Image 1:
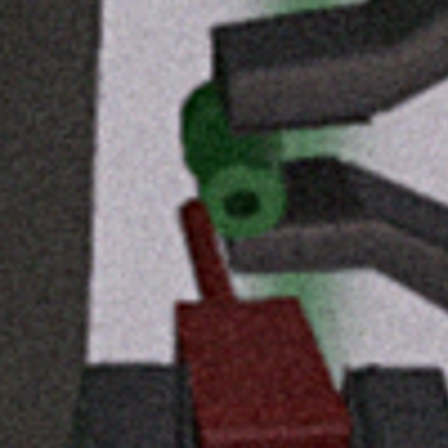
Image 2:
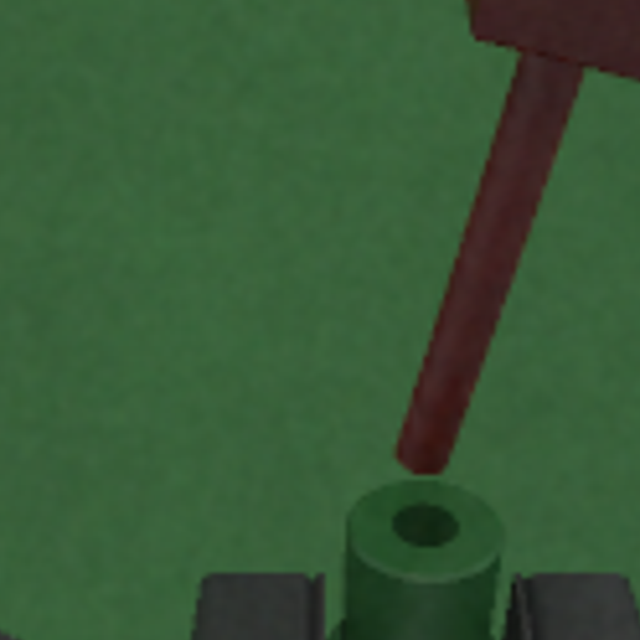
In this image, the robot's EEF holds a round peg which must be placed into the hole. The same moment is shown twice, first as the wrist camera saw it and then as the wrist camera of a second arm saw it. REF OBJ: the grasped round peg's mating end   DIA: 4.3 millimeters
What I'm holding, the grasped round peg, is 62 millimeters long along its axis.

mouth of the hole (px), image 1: [241, 205]
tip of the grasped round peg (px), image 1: [192, 211]
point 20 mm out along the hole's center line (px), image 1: [256, 297]
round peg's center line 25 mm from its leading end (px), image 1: [218, 297]
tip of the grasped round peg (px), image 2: [420, 459]
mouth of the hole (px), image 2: [425, 525]
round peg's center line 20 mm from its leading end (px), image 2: [491, 247]
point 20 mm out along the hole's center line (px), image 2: [444, 293]
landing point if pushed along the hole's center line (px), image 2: [419, 470]
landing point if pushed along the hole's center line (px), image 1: [191, 207]
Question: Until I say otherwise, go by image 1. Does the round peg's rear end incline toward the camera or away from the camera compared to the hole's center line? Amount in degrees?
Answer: toward, 10°
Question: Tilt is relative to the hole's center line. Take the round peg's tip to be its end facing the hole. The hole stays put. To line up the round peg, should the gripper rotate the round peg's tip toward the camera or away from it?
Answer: Rotate the tip 10° toward the camera.
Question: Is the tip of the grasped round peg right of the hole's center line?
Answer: no
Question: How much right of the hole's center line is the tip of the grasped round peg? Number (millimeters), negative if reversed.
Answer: -6.8
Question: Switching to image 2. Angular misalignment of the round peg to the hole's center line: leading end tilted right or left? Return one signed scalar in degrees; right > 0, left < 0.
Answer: -11
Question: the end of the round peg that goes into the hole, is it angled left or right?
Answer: left
